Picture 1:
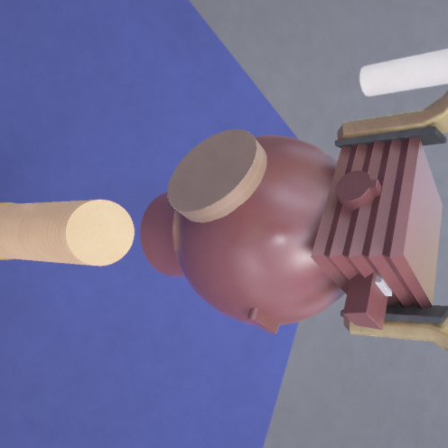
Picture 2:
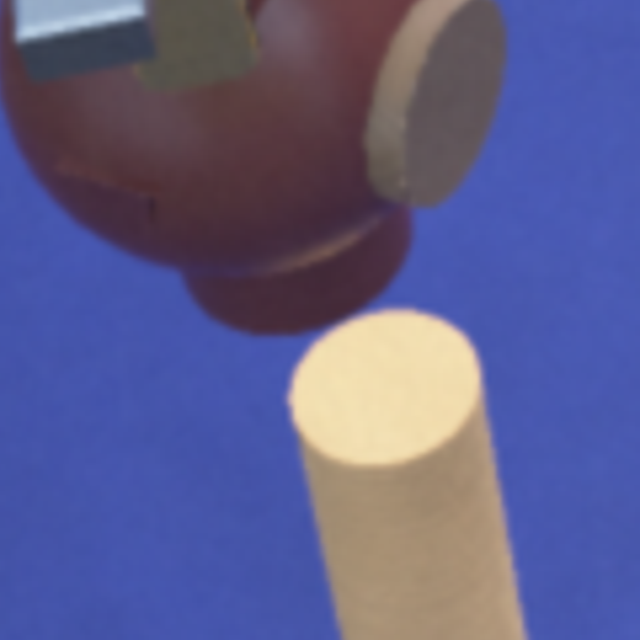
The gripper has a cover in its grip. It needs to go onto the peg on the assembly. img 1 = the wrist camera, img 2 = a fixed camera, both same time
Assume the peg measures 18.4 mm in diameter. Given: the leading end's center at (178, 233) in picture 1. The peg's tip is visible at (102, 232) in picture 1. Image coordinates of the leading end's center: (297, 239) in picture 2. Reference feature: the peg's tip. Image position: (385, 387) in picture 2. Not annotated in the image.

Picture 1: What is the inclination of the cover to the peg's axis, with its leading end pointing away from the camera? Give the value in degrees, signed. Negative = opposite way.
-3.0

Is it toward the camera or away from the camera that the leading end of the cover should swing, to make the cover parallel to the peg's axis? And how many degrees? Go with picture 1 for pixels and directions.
Away, 3.0°

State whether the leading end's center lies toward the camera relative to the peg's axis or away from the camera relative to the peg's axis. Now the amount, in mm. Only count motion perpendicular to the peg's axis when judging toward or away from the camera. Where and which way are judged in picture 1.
Away, 5.5 mm

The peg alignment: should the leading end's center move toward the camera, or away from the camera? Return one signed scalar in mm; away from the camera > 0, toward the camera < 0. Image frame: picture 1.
-5.5

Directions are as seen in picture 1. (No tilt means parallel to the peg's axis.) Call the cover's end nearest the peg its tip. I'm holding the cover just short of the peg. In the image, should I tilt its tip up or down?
Up

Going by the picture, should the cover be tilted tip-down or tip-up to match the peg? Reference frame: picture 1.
tip-up
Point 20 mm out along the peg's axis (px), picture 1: (148, 233)
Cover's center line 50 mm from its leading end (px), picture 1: (350, 227)
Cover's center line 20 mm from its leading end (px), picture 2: (257, 110)
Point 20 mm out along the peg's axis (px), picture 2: (360, 259)
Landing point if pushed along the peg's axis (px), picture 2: (329, 396)
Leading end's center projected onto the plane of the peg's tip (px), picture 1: (121, 232)
